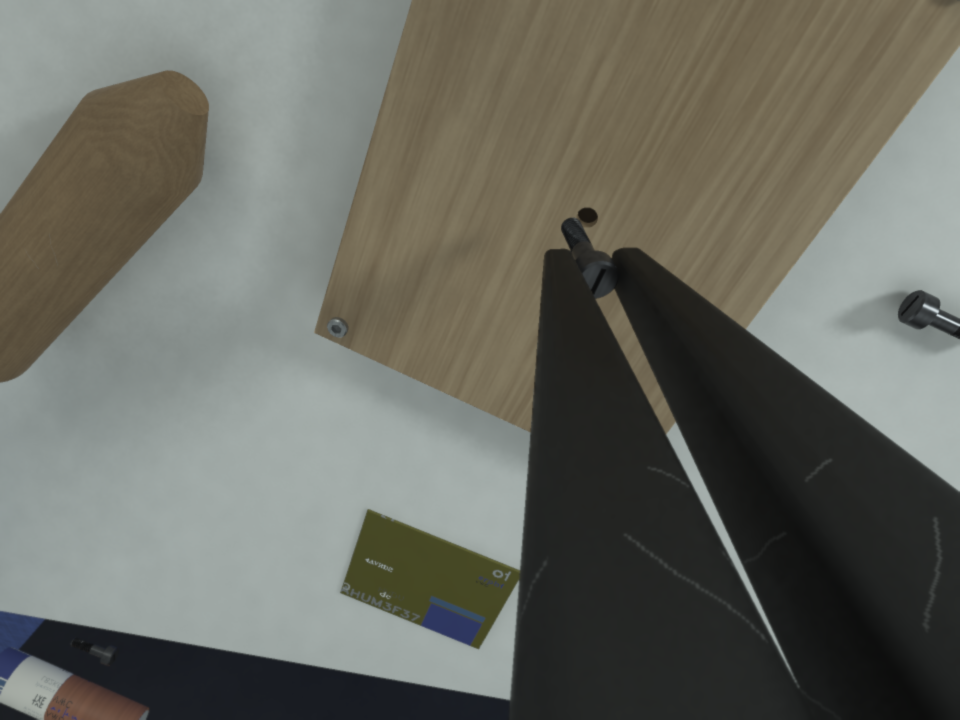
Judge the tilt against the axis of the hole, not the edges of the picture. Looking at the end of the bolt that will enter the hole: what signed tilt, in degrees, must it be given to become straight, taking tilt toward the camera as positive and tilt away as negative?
-2.8°
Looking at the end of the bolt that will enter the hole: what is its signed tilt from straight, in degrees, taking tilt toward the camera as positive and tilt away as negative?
2.8°
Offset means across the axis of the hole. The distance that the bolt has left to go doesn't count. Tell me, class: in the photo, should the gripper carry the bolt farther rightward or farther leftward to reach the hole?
It should carry it farther rightward.
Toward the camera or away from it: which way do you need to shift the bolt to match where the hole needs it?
Away
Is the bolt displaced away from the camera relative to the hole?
No
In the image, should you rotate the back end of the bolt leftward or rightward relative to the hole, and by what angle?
Leftward, 21.4°
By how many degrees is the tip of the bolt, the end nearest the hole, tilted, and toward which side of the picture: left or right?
21.4° to the left
